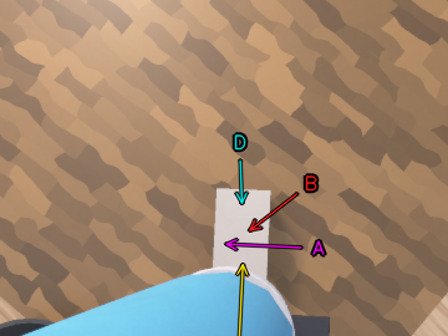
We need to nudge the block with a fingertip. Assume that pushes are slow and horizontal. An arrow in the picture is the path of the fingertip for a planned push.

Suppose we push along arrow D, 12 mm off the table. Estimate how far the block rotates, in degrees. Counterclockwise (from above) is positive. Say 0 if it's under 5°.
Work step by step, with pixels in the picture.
The push goes from (240, 160) to (241, 202).
In the picture, it goes mostly down.
The center of mass is at (242, 236).
The push's line passes through the center of mass.
Pushing down, through the center of mass, slides it with almost no turn.
Answer: 0
